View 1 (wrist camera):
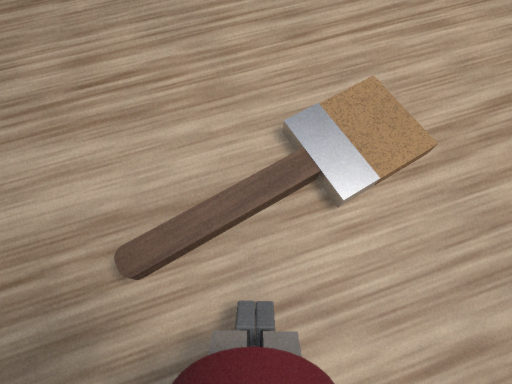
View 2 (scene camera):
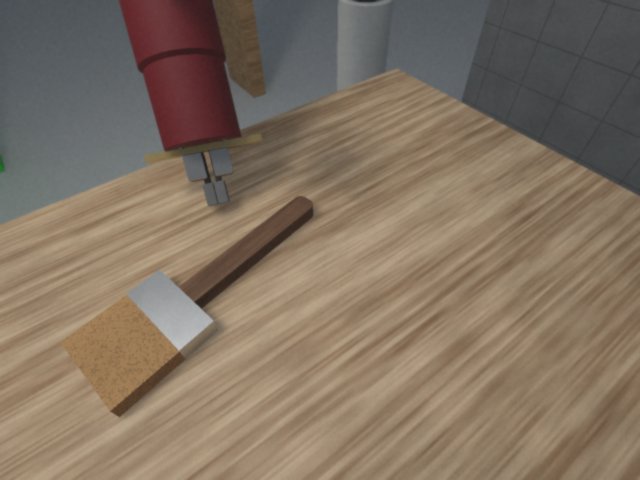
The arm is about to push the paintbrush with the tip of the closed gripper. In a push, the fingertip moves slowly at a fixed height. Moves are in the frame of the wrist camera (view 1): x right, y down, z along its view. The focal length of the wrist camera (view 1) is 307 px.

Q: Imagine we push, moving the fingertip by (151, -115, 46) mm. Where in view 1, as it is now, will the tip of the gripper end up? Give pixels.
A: (488, 110)

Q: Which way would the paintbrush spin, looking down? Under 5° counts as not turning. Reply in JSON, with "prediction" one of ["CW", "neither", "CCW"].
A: {"prediction": "neither"}
